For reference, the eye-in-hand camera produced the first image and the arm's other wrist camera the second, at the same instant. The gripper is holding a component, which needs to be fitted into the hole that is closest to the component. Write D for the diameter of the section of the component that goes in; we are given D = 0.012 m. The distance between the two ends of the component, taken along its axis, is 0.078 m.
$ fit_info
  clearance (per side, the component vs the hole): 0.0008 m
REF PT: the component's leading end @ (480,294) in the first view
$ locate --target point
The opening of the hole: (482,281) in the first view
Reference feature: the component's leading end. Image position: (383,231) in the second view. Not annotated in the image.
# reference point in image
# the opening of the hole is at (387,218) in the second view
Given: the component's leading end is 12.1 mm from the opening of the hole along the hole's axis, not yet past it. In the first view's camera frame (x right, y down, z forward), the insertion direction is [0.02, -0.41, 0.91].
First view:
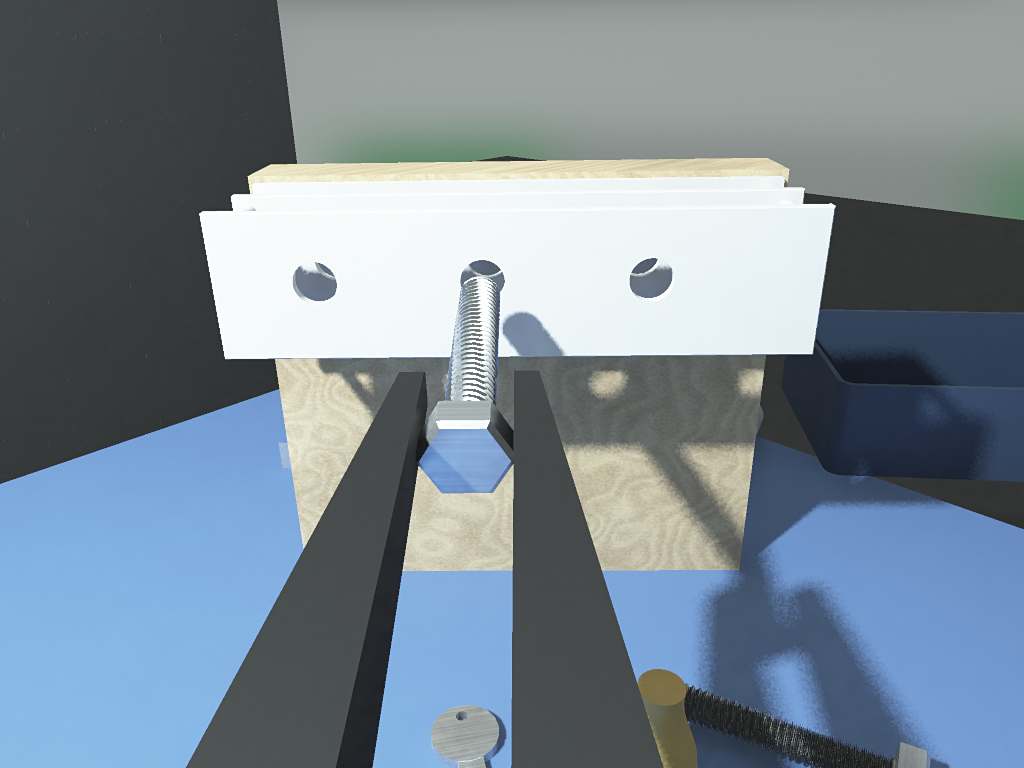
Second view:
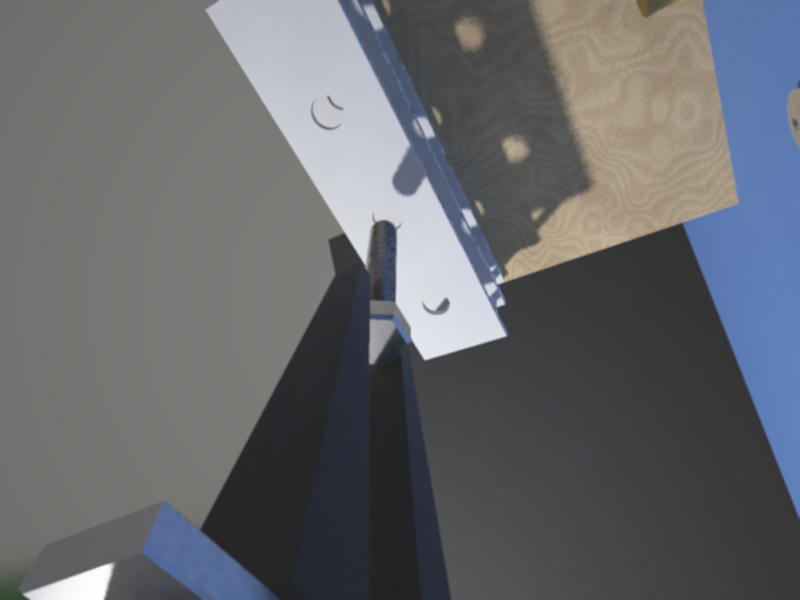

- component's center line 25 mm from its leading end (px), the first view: (476,335)
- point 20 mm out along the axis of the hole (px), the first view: (478,302)
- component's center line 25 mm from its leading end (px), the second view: (381,259)
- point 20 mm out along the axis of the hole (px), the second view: (380,241)
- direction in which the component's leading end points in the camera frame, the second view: [0.00, -0.53, 0.85]
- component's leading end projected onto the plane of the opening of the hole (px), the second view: (387,218)
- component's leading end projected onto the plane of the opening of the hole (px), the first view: (482,282)

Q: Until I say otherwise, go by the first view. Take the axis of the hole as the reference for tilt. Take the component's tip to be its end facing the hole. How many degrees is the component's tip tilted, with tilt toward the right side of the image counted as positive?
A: -2°

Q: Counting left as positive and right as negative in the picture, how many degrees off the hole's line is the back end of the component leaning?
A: -2°

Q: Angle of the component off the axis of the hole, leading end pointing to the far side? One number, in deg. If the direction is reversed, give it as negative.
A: -8

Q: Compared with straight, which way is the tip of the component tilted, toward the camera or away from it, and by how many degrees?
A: Toward the camera, 8°

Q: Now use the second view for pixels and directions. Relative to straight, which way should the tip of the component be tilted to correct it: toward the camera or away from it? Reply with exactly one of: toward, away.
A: toward

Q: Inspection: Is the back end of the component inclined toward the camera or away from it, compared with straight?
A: The back end is inclined 6° toward the camera.

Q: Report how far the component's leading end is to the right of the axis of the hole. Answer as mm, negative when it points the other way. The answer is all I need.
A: 0.1
